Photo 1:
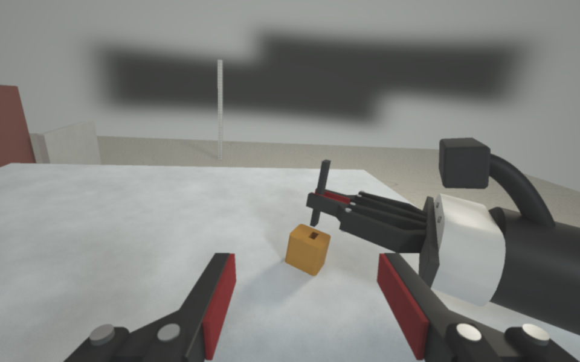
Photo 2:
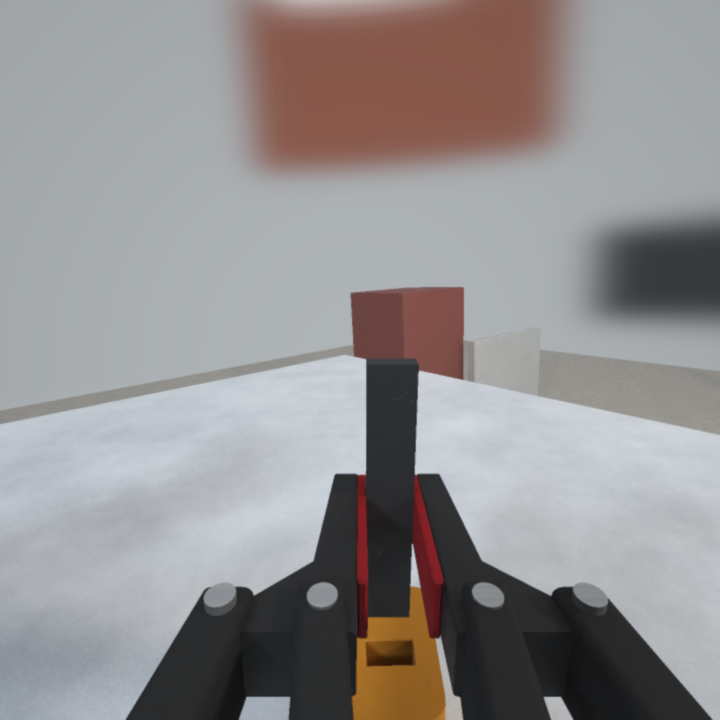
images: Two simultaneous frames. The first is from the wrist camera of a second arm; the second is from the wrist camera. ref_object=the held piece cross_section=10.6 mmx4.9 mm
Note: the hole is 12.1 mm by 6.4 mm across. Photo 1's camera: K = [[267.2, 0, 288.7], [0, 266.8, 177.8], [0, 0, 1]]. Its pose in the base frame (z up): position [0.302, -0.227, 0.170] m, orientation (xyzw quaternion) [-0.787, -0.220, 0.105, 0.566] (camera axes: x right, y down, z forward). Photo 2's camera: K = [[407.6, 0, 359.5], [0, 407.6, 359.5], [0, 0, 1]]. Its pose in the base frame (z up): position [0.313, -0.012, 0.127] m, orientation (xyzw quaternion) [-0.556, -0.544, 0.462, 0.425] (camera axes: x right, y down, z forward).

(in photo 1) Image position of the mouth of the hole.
[313, 235]

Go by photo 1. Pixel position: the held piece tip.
[314, 224]

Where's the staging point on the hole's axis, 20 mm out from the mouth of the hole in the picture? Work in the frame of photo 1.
[317, 217]

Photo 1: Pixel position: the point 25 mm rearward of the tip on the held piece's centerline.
[318, 200]

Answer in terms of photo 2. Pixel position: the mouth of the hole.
[389, 652]

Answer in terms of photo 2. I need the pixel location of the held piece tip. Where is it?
[386, 608]

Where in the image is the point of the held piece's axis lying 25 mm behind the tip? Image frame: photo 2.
[388, 521]

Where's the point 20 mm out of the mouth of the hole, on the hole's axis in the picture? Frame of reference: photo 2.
[386, 588]

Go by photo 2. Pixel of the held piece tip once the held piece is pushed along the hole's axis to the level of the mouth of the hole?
[388, 645]

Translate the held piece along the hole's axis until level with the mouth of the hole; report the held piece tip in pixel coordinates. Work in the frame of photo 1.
[311, 234]

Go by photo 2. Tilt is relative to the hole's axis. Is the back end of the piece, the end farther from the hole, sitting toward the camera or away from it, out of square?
Away from it

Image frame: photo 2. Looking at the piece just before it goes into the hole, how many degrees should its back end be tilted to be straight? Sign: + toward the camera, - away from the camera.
+2.1°

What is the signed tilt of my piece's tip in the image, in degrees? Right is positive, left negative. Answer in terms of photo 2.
-3.0°

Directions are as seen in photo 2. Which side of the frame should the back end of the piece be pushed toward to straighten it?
Left

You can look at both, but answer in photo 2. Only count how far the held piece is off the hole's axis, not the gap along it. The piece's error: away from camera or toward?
Away from the camera.

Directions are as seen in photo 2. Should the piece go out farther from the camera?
No
